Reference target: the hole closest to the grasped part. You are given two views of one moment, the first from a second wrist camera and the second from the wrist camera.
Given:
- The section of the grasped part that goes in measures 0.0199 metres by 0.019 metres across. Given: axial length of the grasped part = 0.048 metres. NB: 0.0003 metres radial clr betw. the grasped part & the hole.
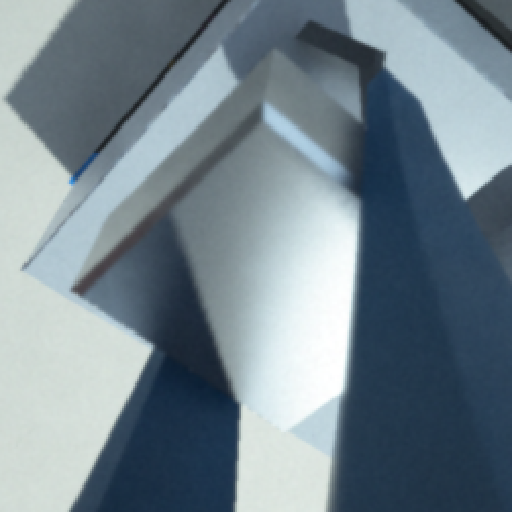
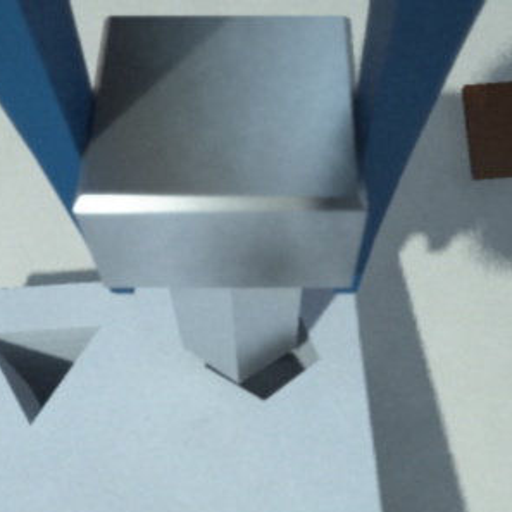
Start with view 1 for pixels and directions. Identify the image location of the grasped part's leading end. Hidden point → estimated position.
(298, 95)
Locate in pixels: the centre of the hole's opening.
(325, 83)
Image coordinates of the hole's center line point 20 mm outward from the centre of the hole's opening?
(319, 148)
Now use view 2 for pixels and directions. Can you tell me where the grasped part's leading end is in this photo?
(239, 331)
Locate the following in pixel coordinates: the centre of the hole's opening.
(261, 346)
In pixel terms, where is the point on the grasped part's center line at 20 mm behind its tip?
(234, 260)
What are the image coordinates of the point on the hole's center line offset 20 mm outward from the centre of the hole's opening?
(254, 279)
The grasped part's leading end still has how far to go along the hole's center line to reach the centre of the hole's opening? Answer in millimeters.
1.8 mm
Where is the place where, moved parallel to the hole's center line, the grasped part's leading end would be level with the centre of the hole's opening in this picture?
(240, 336)
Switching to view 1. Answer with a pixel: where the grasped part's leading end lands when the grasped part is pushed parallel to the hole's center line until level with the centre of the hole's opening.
(299, 90)
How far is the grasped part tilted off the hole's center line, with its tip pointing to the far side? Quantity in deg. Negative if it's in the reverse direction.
2.5
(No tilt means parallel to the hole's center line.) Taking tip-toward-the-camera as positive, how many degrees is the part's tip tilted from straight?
-2.5 degrees
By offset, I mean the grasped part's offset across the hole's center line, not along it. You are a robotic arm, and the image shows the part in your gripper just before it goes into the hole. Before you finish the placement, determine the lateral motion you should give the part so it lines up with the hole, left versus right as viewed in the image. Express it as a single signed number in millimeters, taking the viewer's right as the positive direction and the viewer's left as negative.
+4.0 mm
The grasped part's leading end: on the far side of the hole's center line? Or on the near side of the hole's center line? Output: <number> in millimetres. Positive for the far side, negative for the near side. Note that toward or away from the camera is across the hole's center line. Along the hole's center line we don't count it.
1.8
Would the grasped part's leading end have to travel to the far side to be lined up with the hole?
no
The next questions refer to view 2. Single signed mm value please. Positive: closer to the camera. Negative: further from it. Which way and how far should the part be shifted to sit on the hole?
2.5
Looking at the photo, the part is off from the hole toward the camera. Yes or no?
No
